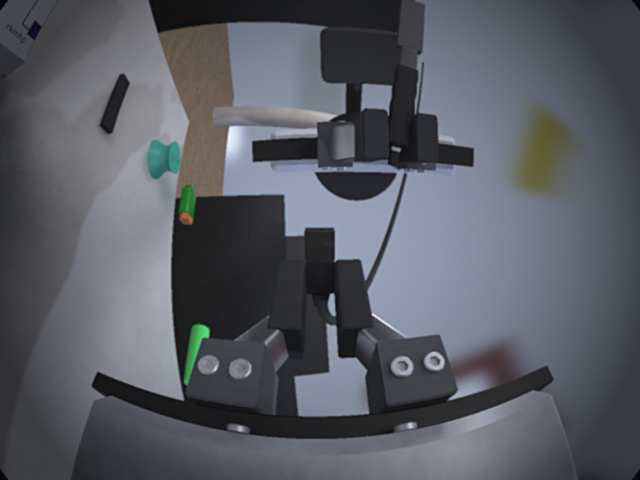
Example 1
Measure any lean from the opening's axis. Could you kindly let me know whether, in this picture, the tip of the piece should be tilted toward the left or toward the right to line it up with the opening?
The tip should be tilted toward the right.
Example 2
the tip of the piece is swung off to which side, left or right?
left
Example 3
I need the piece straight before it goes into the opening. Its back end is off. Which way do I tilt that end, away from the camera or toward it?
Toward the camera.
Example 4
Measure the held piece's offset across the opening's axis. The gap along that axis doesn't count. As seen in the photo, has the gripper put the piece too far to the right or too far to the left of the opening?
It has put it too far to the right.
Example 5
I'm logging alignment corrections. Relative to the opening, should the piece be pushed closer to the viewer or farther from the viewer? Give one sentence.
It should be pushed closer to the viewer.
